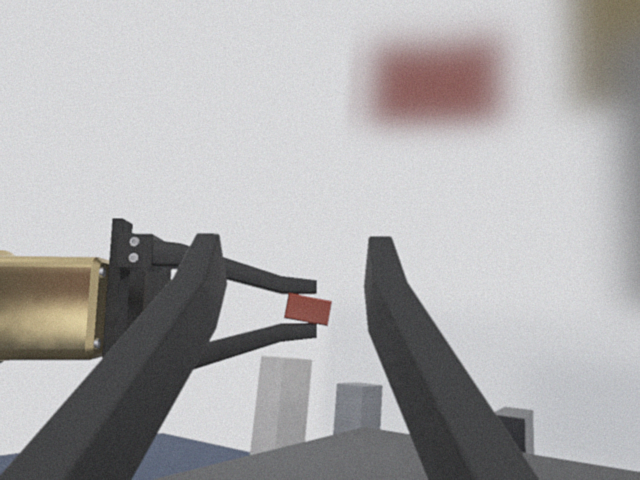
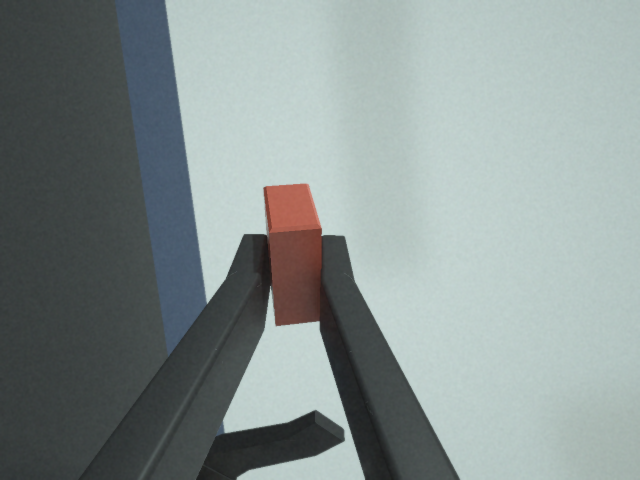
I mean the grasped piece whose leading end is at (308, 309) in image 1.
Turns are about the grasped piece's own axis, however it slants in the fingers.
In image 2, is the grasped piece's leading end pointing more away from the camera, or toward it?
away
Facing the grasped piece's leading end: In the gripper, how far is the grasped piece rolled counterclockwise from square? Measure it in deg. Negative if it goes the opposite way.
-10
